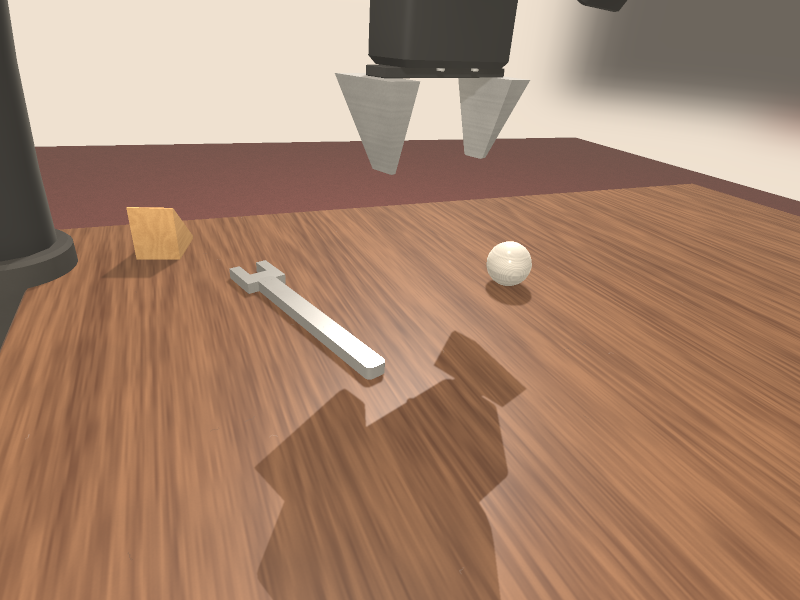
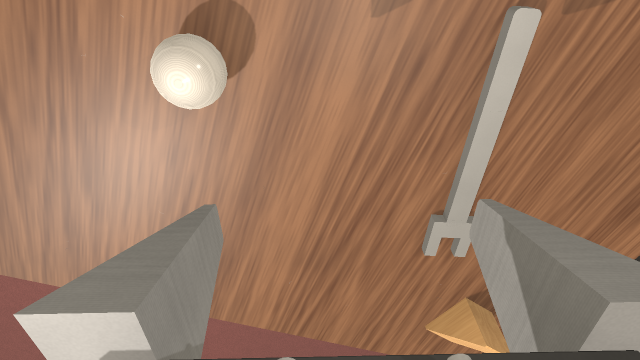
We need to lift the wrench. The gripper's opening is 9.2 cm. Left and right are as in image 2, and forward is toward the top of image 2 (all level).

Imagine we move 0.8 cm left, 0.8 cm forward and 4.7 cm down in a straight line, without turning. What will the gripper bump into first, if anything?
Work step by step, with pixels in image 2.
Path of the gripper's tip: [347, 219] to [321, 142]
Height above the table: 10.5 cm to 5.8 cm
Nothing is in the way.
Answer: Nothing
